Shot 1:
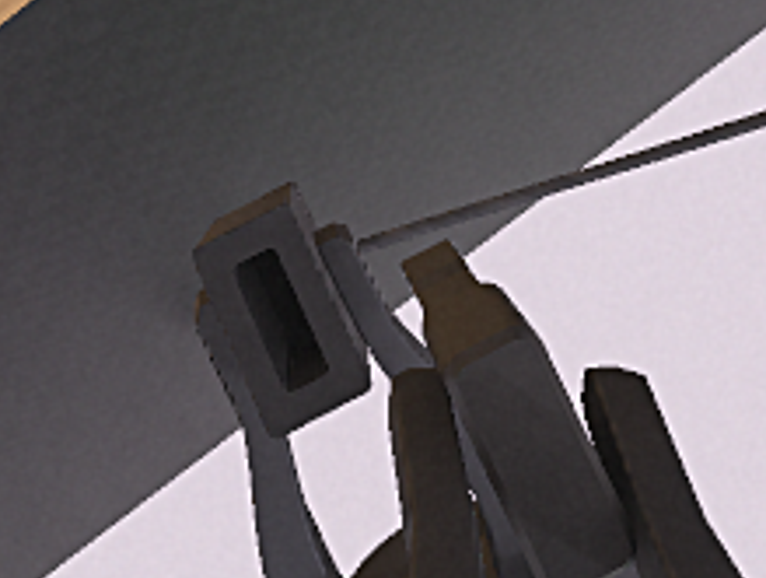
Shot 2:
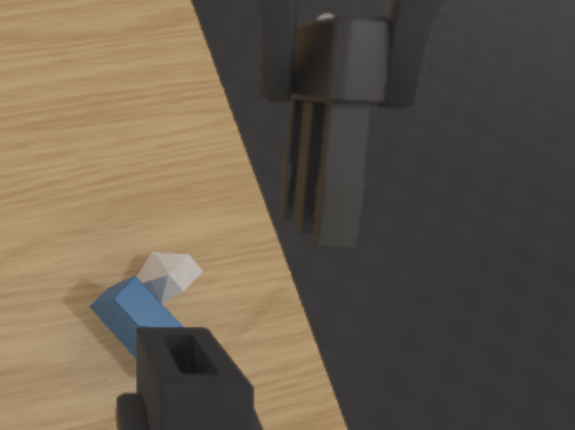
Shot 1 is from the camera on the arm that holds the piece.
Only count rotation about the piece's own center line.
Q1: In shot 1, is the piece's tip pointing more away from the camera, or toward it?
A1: Away

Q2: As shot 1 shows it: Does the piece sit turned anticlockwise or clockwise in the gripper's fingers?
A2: Anticlockwise

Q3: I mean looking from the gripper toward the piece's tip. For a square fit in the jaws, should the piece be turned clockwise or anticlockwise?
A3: Clockwise

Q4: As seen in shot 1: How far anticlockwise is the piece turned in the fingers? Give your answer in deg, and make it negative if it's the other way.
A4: +25
